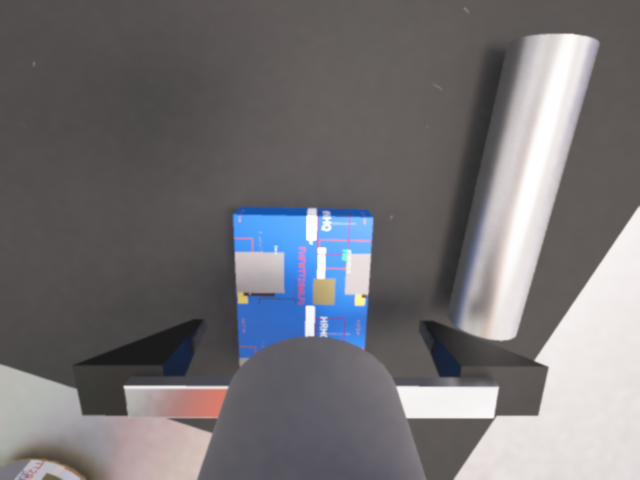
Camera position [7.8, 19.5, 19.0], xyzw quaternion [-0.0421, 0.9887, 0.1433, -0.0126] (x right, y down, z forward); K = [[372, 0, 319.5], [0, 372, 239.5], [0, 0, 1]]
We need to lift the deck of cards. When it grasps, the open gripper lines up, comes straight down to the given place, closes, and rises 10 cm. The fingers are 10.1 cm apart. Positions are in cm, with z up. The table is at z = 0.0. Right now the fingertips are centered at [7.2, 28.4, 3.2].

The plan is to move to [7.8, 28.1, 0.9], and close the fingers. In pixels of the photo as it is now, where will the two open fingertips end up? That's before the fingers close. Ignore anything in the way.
[207, 297] and [397, 298]

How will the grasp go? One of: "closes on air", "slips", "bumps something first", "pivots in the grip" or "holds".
holds

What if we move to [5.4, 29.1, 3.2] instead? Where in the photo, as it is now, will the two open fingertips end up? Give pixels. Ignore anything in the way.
[244, 340] and [453, 341]
